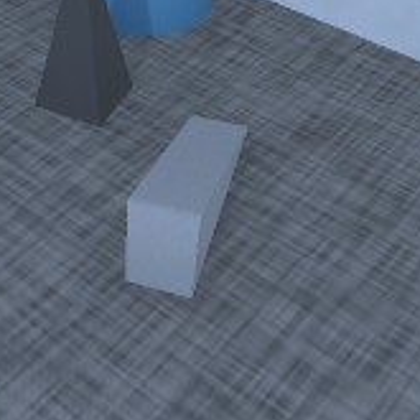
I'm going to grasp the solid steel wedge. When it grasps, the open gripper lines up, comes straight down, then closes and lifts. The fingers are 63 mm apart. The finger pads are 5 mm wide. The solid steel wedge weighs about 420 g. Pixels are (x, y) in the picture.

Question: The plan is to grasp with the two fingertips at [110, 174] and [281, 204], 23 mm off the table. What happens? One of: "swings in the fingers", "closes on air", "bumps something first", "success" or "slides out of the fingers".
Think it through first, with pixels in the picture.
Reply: Way in: clear.
The fingers overlap it by 7 mm from their tips.
Width at the pads: 25 mm
Once gripped, the pads press on it head-on.
Weight: about 420 g
Center of mass: [185, 198], 4 mm horizontally from the middle of where it's gripped
The pads can hold that.
Answer: success
